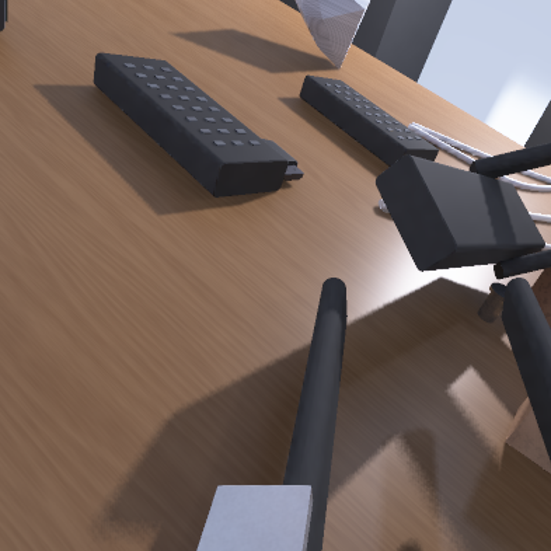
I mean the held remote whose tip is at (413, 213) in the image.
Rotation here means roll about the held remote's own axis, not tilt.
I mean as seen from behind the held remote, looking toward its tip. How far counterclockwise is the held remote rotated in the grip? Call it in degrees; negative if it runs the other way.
-13.4
